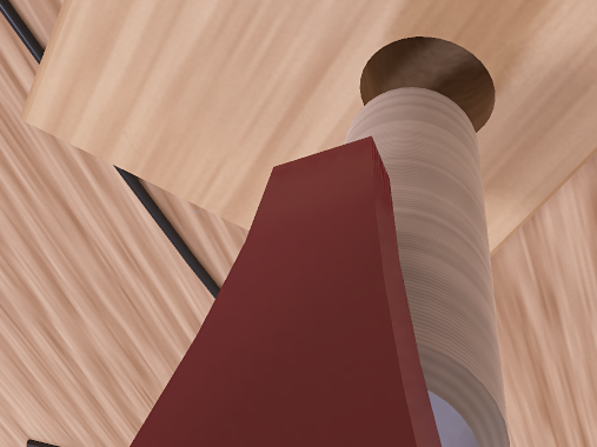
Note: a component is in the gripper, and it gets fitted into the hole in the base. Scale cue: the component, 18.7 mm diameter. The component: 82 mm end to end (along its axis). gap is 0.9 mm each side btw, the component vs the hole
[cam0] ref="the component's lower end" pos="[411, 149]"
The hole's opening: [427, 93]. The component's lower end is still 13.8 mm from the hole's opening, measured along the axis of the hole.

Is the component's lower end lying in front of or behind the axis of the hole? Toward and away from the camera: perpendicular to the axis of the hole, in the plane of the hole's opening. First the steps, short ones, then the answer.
Tip at [411, 149], hole at [427, 93]
Gap along the axis ≈ 13.8 mm
Pushed straight in, it lands at [424, 89]
Its miss has a component of 3.7 px toward the viewer
Scale that way ≈ 5.31 px/mm
Offset = 3.7 / 5.31 = 0.7 mm
So: in front
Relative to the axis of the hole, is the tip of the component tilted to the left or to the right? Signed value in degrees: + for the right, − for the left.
-2
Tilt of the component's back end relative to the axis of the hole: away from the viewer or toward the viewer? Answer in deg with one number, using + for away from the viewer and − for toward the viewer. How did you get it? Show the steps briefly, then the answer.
If it were straight, the component would be seen about 42° from end-on
It's seen about 16° from end-on
Its back end leans 42 - 16 = 26° toward the viewer, so its tip points away from the viewer
So: -26
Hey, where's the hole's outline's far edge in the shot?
[416, 144]
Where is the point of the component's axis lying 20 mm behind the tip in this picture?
[406, 193]
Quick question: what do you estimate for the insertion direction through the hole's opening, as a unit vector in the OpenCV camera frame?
[0.16, -0.72, 0.68]
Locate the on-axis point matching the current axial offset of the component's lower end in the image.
[414, 154]
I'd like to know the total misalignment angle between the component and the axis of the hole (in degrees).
26
